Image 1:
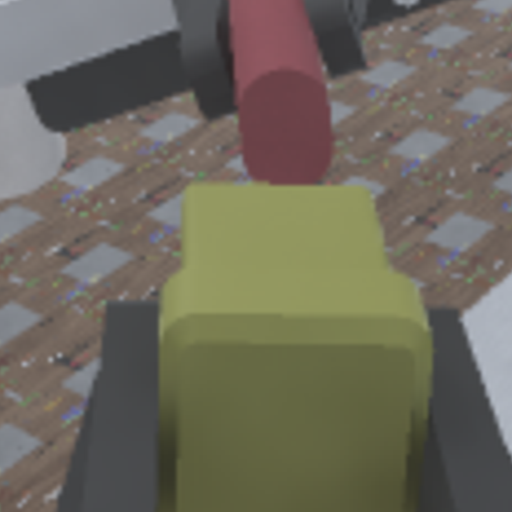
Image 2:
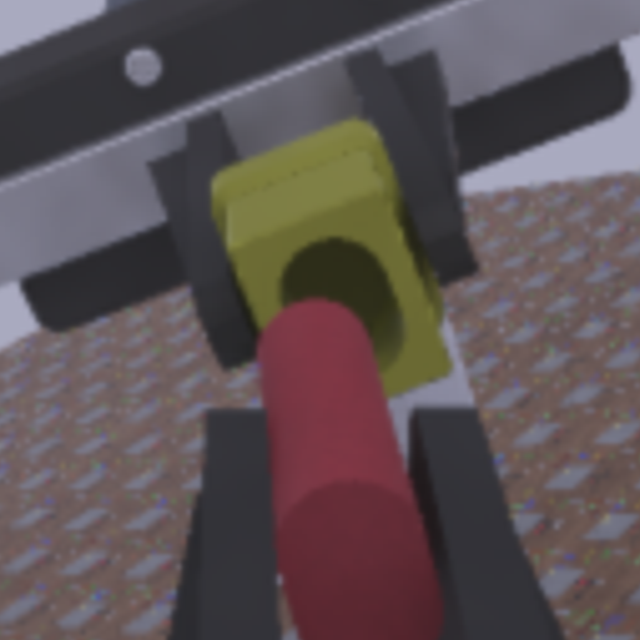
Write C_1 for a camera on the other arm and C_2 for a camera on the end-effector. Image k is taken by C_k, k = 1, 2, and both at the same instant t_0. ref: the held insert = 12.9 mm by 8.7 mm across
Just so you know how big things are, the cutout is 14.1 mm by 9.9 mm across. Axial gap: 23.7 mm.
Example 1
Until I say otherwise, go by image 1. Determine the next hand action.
Turn the held insert 6° counterclockwise, as seen from its back end. Shift the held insert 0.3 cm left and 0.3 cm farther from the camera. Then guide it straight in.
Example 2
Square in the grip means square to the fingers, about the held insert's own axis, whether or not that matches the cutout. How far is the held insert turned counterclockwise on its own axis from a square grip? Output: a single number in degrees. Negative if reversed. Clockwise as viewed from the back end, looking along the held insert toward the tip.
+15
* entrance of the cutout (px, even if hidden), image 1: (272, 288)
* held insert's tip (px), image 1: (285, 131)
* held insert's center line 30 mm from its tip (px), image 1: (269, 22)
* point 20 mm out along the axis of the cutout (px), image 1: (261, 180)
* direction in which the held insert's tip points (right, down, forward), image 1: [0.00, 0.40, -0.92]
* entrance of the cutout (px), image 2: (342, 311)
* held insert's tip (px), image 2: (321, 379)
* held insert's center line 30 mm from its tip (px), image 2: (354, 553)
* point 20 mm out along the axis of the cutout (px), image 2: (361, 389)
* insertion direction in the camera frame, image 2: [-0.03, -0.24, 0.97]
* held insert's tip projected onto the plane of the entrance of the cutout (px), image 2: (304, 287)
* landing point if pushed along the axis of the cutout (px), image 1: (303, 252)
